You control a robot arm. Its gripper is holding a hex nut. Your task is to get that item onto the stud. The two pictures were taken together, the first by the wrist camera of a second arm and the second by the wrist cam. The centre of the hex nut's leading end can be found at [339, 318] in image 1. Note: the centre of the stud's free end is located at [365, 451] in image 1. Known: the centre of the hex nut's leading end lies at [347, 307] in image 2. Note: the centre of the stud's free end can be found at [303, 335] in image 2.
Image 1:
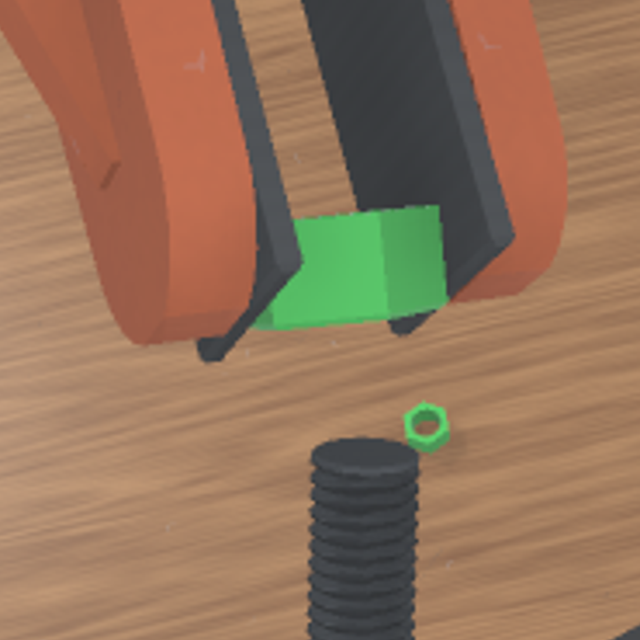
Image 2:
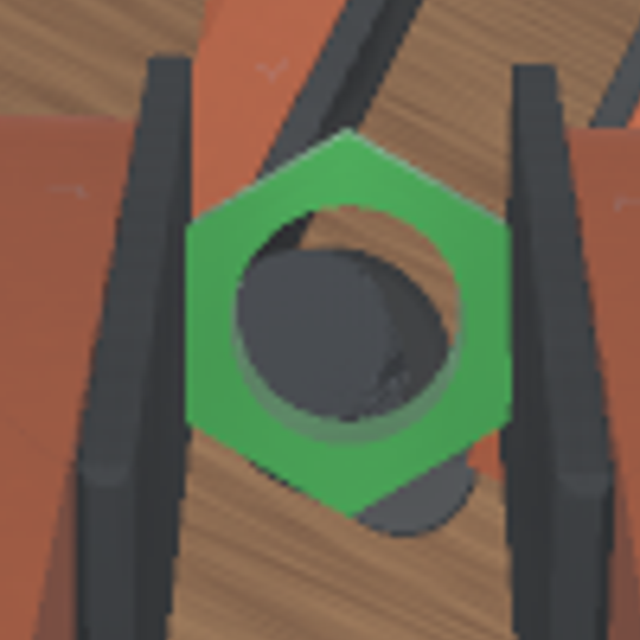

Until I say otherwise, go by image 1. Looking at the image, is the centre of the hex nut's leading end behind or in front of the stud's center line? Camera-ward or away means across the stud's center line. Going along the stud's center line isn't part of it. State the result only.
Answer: in front
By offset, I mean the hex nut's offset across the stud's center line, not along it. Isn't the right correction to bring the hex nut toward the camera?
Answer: No
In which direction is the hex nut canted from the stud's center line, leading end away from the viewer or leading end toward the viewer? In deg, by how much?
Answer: 8° toward
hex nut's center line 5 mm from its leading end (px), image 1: [328, 218]
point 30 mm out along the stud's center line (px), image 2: [223, 237]
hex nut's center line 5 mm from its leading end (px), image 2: [347, 324]
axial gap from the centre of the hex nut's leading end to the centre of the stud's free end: 7.3 mm
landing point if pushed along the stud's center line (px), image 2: [358, 326]
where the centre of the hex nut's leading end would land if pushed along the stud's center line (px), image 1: [336, 457]
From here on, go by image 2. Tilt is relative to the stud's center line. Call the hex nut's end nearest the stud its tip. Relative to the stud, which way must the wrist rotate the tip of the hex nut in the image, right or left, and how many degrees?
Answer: Right, 3 degrees
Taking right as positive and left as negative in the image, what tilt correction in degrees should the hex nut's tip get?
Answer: 3°
